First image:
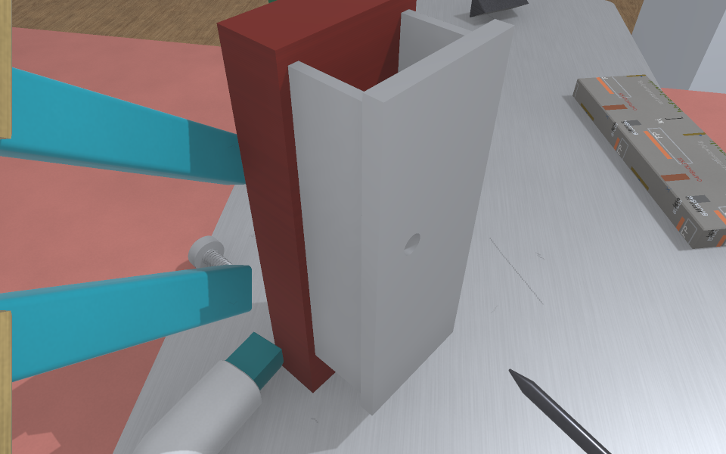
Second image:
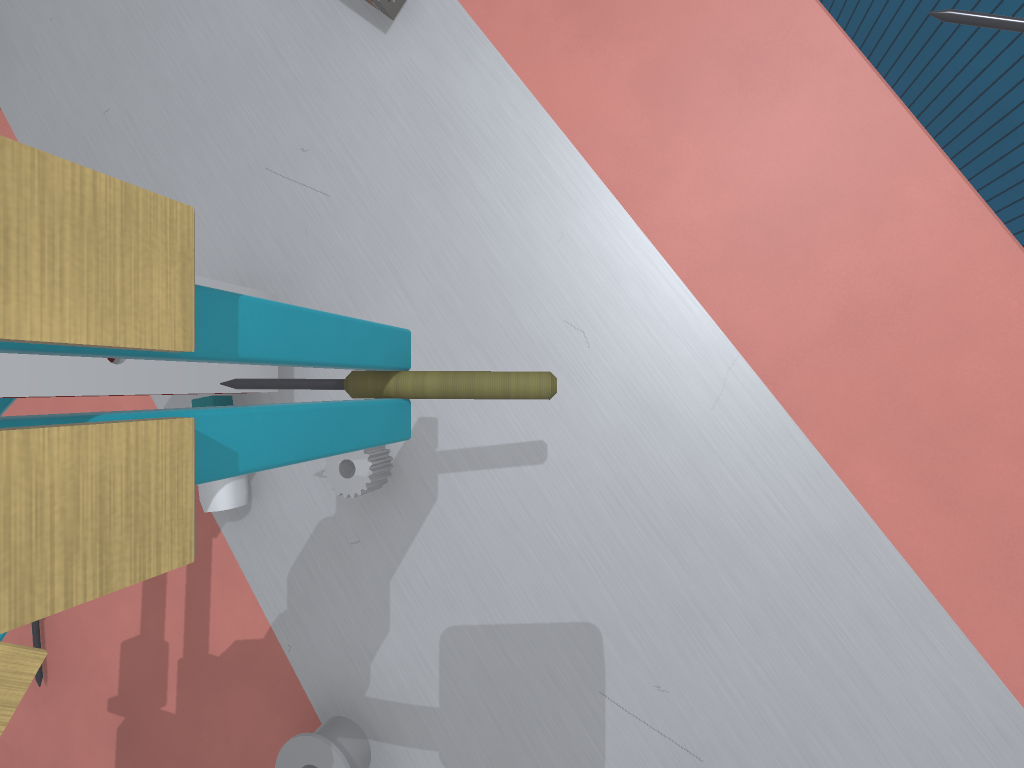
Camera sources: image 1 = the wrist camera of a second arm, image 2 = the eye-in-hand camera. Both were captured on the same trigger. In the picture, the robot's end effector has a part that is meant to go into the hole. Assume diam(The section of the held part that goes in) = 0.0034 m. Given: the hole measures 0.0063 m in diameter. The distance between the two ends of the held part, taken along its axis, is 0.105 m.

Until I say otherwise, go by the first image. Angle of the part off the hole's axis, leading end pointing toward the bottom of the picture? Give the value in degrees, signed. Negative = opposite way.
-10
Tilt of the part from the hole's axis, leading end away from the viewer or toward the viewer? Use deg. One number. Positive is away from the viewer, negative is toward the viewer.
-13
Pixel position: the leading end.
(509, 369)
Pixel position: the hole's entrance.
(412, 244)
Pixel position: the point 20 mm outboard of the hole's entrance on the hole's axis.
(480, 286)
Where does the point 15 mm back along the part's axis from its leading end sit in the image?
(565, 422)
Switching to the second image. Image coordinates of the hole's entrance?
(116, 354)
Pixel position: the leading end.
(220, 383)
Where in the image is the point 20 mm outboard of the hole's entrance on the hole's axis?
(162, 353)
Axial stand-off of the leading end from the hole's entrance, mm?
34.8 mm
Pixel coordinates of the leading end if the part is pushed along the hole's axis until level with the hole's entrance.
(140, 383)
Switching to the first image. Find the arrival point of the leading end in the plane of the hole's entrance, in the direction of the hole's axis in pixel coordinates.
(386, 285)
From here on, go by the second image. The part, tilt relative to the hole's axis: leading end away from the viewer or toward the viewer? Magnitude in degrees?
16° toward
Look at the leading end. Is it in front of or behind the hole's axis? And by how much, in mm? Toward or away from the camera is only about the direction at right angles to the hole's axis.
6.9 mm behind
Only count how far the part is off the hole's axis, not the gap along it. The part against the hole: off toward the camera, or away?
away
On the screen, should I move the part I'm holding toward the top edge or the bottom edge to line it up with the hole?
top
